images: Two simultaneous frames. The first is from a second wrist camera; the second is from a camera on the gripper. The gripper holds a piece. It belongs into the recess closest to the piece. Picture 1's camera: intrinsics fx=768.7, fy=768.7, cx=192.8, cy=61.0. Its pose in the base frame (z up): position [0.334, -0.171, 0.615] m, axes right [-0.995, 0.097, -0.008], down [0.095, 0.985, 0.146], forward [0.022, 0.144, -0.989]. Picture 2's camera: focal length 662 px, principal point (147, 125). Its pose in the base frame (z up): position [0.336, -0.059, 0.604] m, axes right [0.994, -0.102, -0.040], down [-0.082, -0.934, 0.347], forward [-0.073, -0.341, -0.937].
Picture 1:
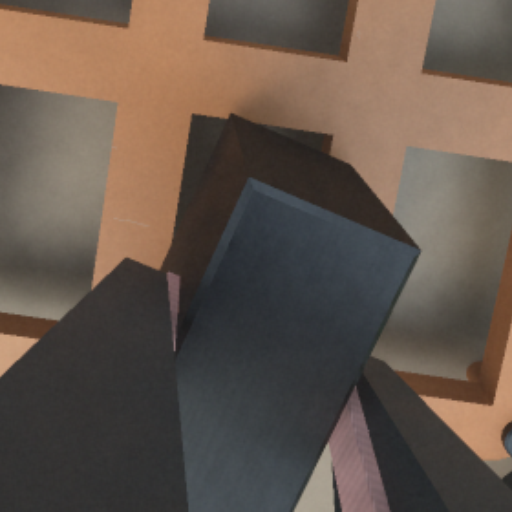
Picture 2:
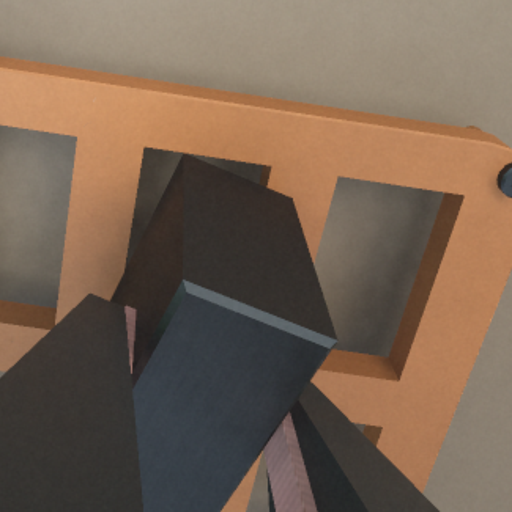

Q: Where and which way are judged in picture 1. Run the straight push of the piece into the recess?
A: Not yet. Roll the piece 15° counterclockwise, as seen from its rear end. Then guide it straight in.
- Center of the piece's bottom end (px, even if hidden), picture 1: (239, 248)
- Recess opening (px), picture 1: (241, 248)
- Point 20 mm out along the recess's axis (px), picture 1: (249, 305)
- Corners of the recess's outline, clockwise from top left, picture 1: (191, 113), (333, 134), (289, 376), (153, 356)
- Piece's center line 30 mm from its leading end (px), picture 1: (255, 338)
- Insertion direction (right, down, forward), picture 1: [0.01, -0.15, 0.99]
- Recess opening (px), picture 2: (188, 257)
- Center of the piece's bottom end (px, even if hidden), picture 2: (190, 261)
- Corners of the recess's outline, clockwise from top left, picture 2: (144, 146), (271, 166), (227, 356), (113, 339)
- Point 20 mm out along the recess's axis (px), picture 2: (190, 326)
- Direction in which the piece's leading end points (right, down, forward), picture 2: [0.05, -0.37, 0.93]
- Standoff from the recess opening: 1 mm
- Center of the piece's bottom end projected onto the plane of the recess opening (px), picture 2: (190, 259)
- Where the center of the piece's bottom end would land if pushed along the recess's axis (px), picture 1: (238, 246)
